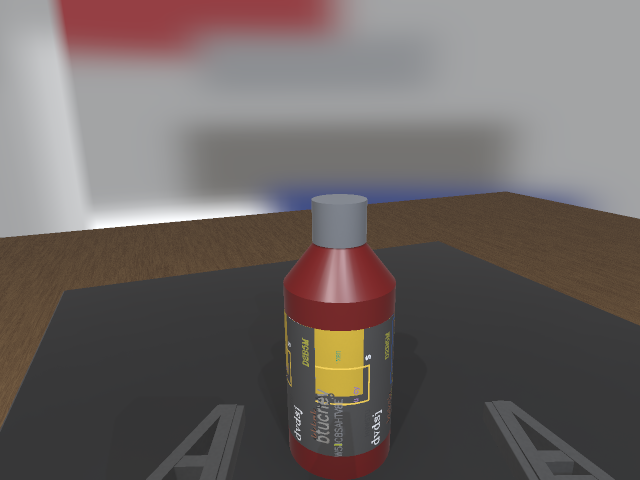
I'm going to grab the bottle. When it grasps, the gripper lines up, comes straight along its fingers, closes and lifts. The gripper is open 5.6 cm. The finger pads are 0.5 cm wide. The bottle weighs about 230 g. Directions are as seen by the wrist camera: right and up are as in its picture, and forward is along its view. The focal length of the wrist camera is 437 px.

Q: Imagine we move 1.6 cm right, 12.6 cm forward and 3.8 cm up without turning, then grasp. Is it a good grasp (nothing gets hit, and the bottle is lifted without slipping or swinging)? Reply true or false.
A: false

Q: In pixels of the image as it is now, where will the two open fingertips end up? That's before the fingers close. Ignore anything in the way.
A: [317, 245] and [424, 243]
